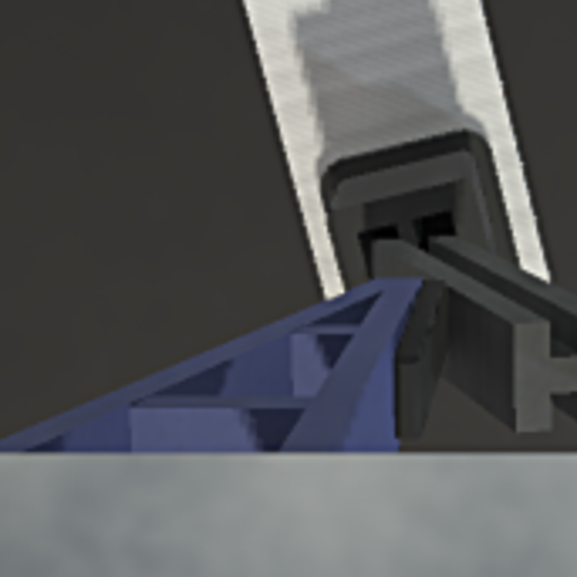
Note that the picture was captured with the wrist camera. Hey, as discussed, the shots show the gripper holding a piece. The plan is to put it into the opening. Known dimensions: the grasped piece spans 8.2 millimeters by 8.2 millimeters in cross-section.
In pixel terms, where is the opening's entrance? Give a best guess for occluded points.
(415, 267)
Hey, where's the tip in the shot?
(416, 280)
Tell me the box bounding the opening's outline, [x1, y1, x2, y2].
[359, 212, 471, 321]
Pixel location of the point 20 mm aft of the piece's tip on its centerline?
(471, 315)
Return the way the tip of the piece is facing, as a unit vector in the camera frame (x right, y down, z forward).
[-0.32, -0.17, 0.93]
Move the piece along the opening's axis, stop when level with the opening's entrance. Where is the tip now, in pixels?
(417, 273)
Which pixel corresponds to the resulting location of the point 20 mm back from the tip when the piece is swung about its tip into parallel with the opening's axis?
(409, 327)
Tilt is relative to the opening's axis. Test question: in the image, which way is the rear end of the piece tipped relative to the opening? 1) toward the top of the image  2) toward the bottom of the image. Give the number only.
1
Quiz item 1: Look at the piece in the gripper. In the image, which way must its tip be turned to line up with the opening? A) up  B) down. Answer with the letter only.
A
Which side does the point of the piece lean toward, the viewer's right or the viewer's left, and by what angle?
The viewer's left, 16°
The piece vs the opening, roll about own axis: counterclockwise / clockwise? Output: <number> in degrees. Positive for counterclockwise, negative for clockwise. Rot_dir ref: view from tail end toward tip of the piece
-13
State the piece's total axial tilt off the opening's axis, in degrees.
16 degrees
